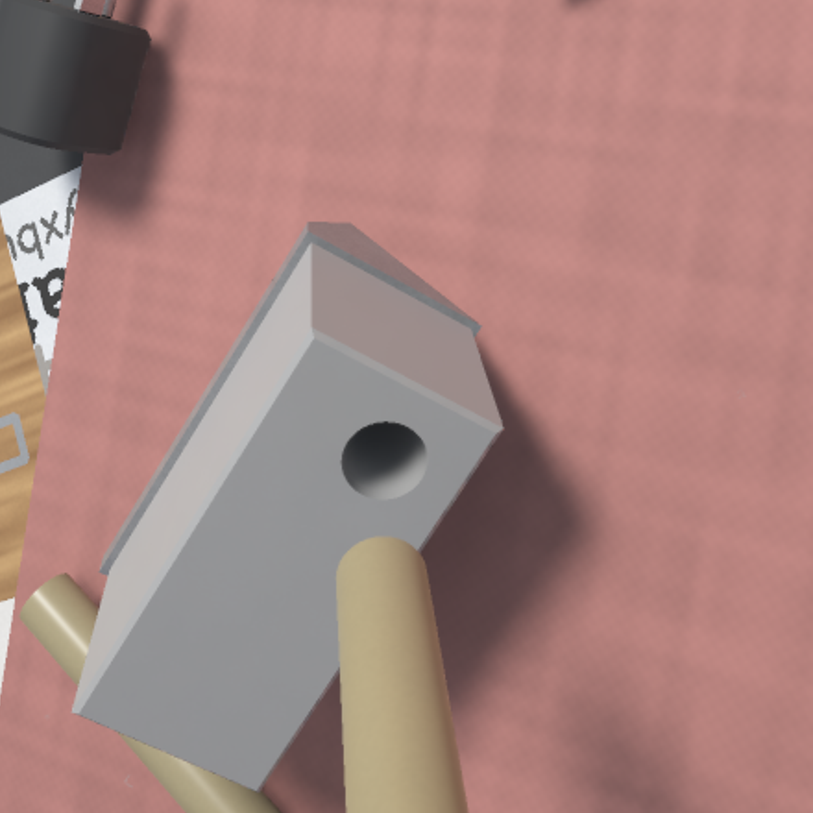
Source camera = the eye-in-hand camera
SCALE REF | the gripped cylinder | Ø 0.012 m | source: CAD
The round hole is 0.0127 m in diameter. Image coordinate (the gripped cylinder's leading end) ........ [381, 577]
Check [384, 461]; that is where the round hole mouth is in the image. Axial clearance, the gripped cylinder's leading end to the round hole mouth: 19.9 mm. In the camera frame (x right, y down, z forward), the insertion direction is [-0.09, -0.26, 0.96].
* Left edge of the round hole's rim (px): [341, 466]
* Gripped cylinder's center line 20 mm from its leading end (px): [392, 678]
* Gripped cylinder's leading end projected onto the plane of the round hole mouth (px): [373, 496]
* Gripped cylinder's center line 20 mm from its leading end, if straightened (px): [391, 681]
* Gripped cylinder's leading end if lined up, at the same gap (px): [394, 538]

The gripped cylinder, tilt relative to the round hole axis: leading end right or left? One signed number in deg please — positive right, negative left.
0

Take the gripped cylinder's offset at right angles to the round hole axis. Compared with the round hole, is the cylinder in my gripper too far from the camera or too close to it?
It's too far from the camera.

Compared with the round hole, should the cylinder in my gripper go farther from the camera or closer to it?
It should go closer to the camera.
